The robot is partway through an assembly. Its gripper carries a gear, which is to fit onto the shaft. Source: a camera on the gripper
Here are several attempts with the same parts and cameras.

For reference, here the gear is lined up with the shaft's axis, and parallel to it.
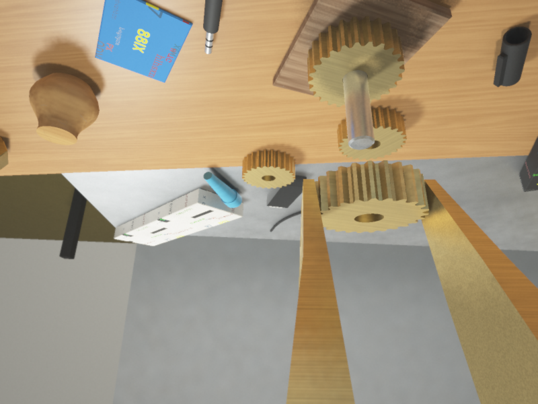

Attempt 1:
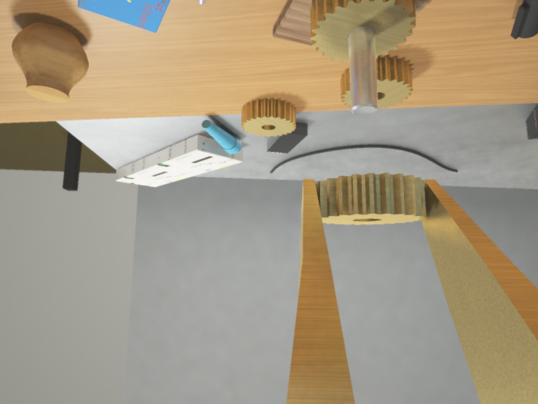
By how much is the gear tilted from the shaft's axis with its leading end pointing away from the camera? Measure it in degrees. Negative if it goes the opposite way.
0
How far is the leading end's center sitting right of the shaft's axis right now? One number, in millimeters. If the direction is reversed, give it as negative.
-0.5
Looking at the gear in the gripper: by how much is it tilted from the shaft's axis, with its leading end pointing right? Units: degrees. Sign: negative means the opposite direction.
0
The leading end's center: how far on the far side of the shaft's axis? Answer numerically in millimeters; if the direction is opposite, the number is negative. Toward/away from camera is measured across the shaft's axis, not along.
2.1

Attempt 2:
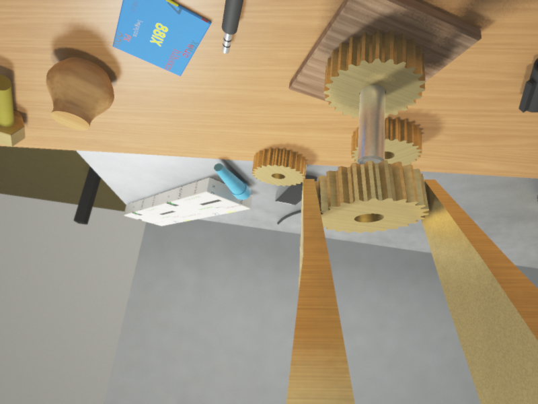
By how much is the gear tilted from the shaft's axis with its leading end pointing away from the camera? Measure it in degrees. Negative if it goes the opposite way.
1
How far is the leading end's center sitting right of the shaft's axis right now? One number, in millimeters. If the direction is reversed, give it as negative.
-1.7
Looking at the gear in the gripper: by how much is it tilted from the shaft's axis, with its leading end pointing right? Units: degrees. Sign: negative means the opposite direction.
-7
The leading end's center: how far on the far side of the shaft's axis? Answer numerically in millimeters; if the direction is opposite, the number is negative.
-0.9

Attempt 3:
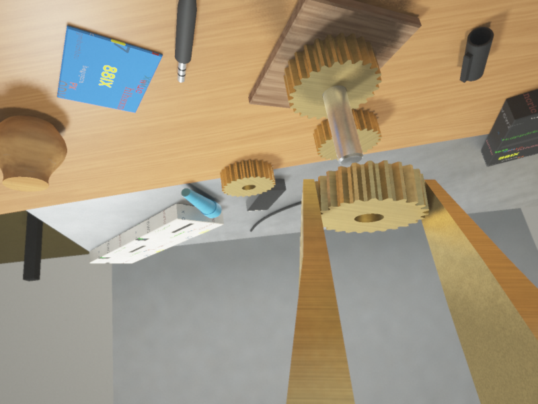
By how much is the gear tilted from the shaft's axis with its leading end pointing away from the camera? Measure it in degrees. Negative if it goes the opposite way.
6
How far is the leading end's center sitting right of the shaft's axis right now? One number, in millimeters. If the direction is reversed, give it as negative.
3.1
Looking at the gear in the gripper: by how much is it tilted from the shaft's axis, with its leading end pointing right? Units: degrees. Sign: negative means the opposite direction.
8
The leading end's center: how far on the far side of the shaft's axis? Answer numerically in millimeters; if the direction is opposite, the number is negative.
-4.1

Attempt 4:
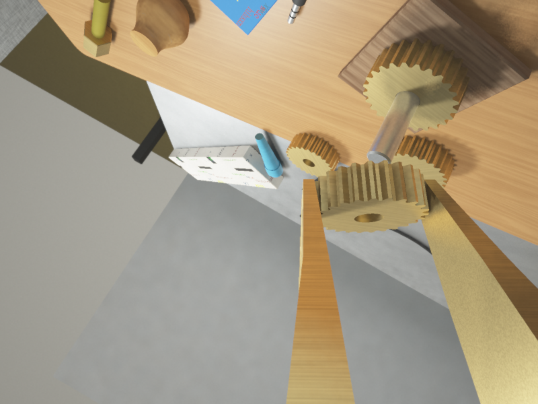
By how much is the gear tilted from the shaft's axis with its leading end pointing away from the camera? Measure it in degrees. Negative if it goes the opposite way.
1
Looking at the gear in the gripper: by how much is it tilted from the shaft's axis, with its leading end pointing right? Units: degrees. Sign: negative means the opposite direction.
-28
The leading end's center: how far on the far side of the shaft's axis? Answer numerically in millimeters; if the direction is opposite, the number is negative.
-5.5

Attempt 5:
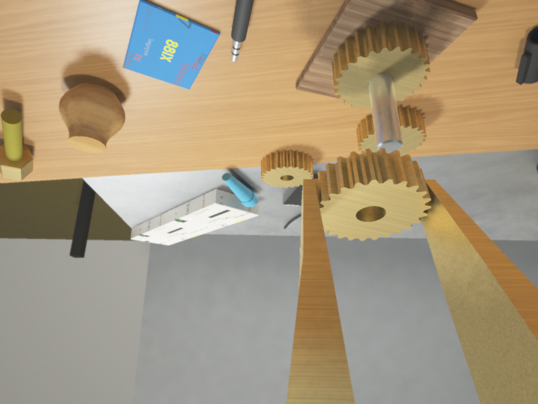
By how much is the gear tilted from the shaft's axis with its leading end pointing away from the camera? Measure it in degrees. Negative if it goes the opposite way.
14
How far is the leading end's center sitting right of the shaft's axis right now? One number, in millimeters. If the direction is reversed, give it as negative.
-11.2
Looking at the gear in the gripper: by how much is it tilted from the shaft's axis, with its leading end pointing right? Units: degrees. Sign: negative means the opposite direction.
-3
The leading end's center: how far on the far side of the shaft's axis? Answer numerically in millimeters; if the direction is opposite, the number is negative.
-7.4
